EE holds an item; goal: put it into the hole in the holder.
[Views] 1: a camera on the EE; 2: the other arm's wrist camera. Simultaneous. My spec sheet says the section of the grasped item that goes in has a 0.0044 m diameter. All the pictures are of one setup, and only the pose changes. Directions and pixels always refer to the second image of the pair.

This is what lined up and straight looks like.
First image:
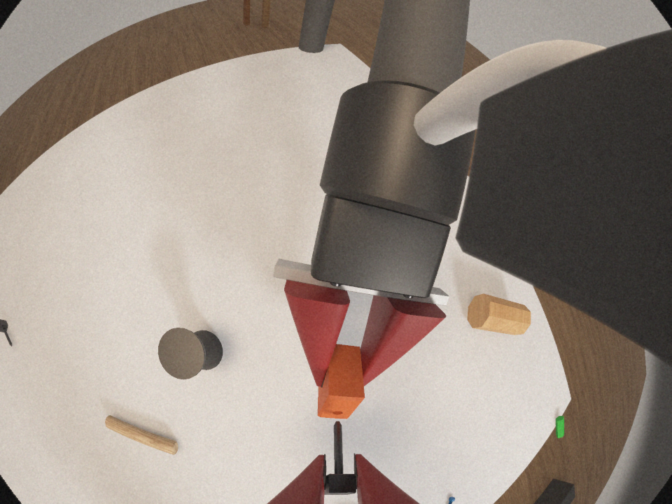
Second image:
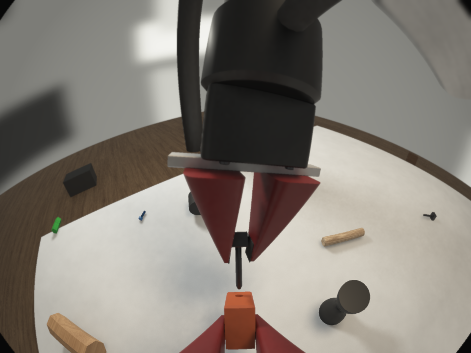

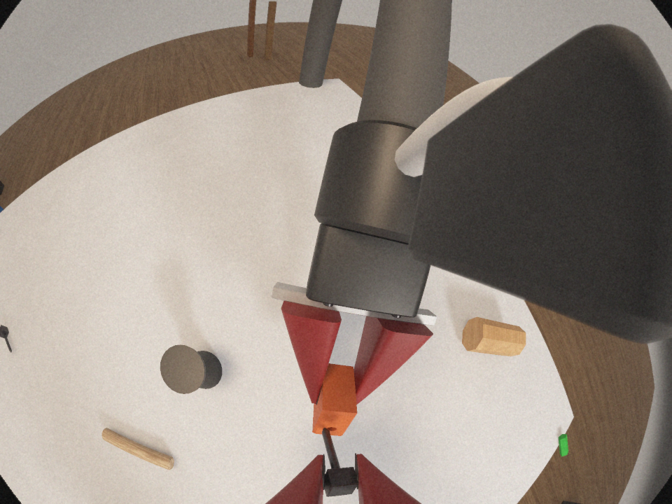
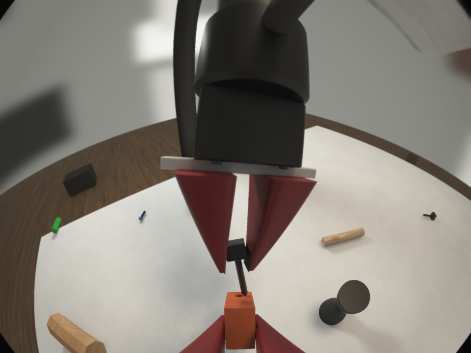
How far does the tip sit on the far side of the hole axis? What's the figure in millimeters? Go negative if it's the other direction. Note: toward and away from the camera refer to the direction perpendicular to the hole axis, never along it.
-0.7
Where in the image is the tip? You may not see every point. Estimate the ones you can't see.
(245, 295)
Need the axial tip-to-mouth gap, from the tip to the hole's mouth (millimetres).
0.4
